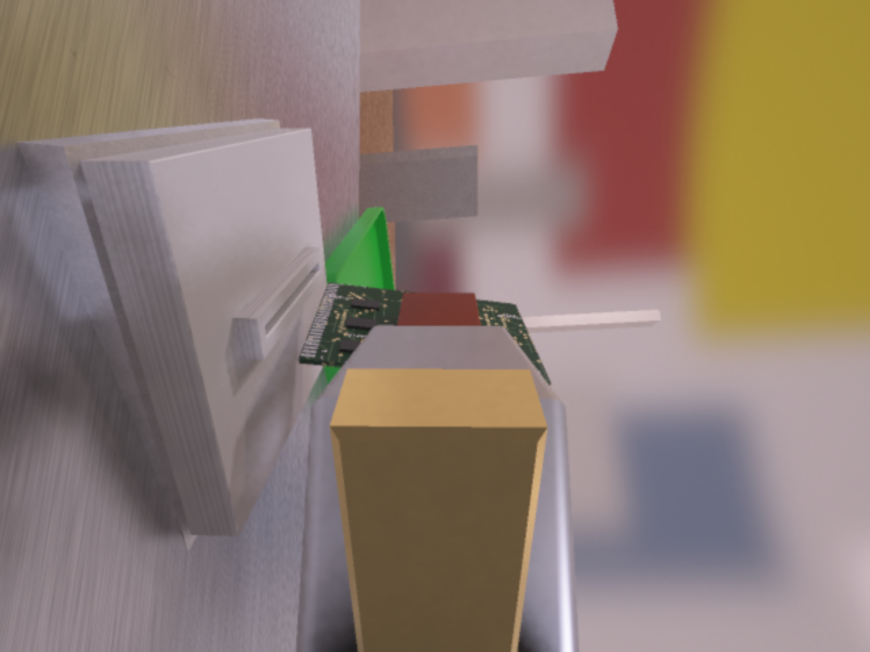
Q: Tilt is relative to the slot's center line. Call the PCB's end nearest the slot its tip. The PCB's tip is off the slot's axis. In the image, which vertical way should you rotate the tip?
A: Down
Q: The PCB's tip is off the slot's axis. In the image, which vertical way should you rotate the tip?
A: Down
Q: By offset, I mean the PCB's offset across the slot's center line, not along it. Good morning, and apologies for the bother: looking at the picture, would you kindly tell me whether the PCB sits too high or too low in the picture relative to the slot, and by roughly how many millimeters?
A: Too low, by 6.9 mm
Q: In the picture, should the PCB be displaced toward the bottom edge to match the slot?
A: No
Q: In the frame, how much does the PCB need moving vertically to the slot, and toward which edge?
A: 6.9 mm, toward the top edge
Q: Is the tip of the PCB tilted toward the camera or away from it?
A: toward
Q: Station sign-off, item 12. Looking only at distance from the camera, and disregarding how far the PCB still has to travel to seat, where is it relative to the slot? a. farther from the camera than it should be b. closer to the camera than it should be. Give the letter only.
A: a
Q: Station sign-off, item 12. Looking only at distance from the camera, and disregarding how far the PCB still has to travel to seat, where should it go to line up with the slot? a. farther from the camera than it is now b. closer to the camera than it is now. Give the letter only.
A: b
